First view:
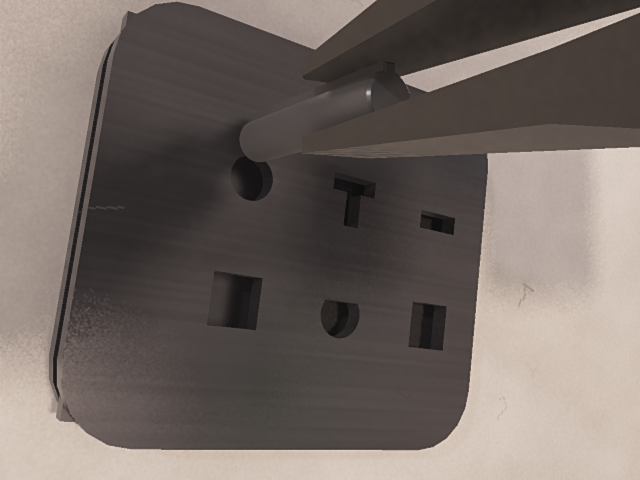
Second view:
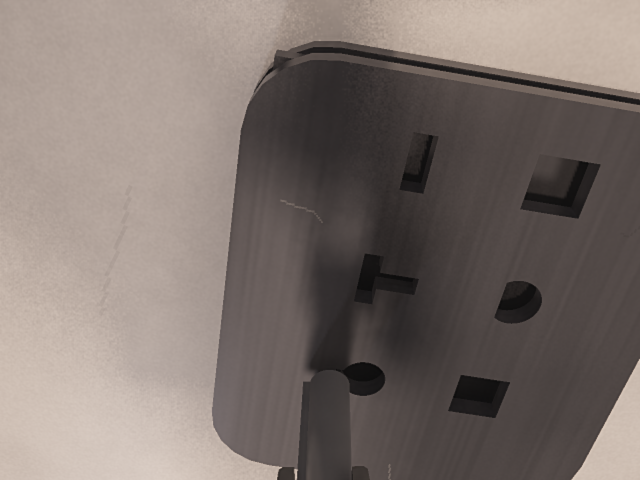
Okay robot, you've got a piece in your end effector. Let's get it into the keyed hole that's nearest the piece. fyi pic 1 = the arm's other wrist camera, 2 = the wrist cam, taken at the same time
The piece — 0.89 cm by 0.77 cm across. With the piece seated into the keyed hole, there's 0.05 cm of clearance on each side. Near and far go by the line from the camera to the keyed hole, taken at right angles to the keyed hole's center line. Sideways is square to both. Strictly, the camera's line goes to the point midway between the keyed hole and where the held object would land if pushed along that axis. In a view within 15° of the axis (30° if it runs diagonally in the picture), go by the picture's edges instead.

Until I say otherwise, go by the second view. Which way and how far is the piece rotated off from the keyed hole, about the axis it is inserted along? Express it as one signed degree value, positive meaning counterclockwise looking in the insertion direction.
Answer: +10°
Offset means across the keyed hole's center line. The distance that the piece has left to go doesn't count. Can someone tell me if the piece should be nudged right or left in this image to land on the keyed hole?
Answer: It should be nudged right.
